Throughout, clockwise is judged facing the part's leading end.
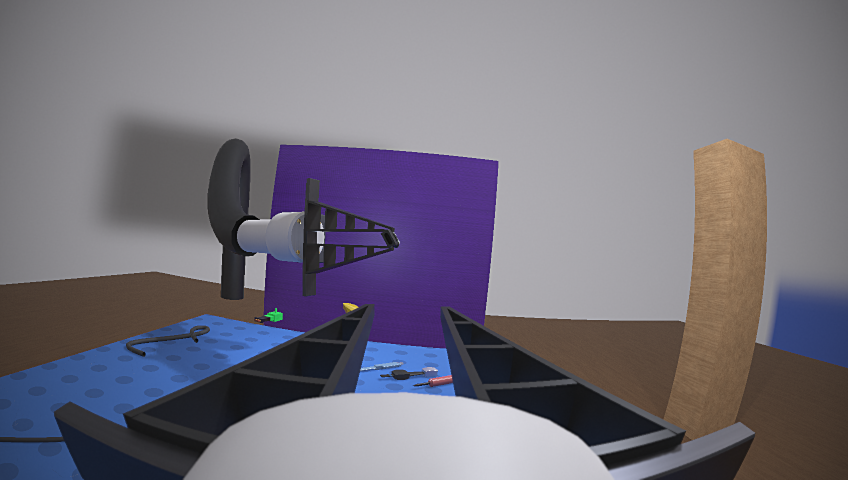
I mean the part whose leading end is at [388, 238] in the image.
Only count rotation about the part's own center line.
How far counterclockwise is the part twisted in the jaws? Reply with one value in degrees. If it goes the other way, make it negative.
30
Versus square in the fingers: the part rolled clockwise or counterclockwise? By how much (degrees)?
Counterclockwise, 30 degrees
